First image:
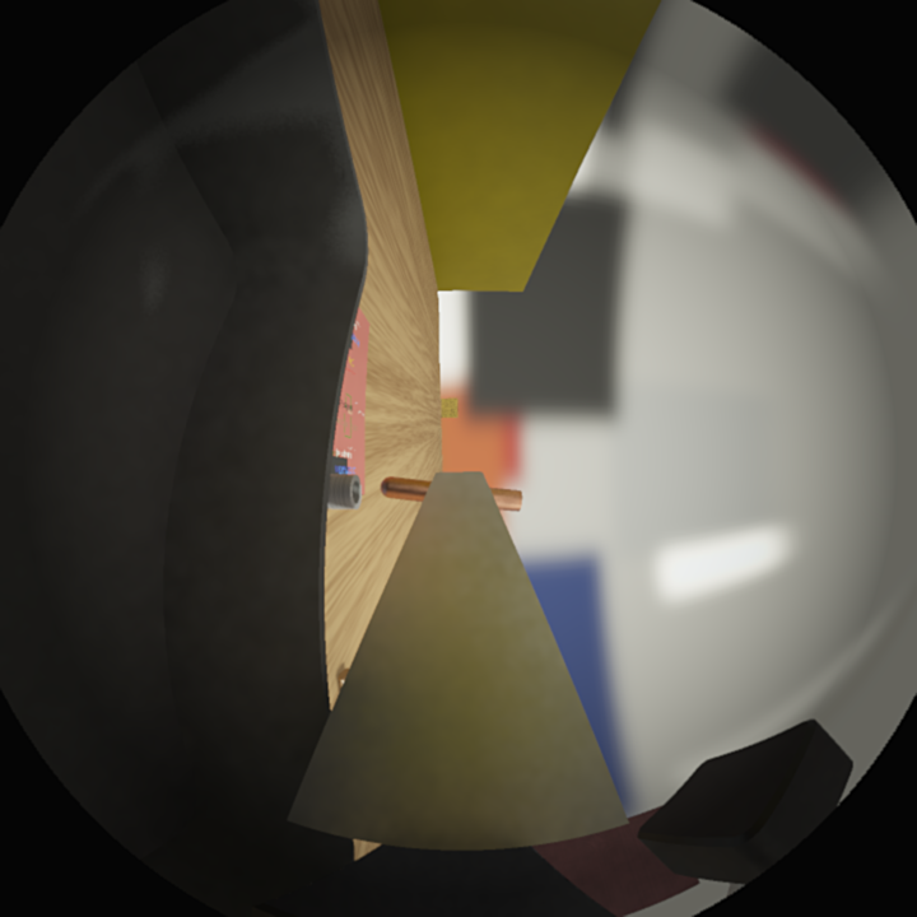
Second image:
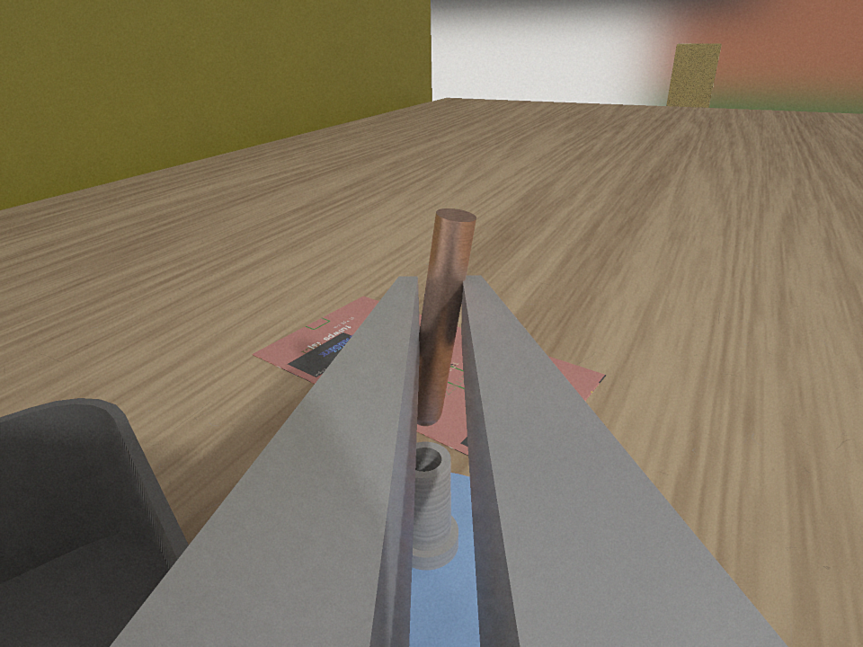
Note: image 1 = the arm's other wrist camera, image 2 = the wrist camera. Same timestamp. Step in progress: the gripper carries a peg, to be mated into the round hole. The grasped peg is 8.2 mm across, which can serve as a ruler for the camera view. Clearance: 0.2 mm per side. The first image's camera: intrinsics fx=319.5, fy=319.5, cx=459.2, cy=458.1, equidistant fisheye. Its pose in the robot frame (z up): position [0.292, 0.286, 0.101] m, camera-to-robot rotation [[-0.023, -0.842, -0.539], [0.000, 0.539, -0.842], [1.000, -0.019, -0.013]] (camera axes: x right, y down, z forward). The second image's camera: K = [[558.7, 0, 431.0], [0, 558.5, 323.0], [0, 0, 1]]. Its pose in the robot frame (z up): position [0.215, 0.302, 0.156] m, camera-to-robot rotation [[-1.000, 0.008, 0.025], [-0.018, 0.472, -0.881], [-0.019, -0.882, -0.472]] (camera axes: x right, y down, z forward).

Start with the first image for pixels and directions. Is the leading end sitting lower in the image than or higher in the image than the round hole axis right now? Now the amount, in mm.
2.2 mm higher
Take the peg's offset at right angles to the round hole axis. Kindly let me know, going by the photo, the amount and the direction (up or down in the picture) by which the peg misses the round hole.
Up, 2.2 mm
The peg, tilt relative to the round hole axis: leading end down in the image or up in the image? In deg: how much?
7° up
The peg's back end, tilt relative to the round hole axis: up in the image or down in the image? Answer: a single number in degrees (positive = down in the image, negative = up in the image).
7
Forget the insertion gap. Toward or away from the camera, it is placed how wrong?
Too far away from the camera
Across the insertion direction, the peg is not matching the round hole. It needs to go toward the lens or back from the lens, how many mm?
Toward the lens, 2.7 mm.
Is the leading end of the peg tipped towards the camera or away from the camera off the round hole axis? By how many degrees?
5° towards
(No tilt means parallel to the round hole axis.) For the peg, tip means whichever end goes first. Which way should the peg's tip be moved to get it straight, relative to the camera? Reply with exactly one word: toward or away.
away
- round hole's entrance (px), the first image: (356, 492)
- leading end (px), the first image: (380, 486)
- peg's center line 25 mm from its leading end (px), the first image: (446, 493)
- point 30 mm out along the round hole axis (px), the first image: (436, 491)
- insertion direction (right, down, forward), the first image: [-1.00, 0.02, 0.01]
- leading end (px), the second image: (423, 422)
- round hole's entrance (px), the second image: (424, 459)
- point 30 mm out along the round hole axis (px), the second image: (420, 355)
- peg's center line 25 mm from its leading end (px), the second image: (437, 334)
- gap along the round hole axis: 8.8 mm
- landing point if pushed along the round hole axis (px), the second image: (424, 449)
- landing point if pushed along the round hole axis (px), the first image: (358, 486)
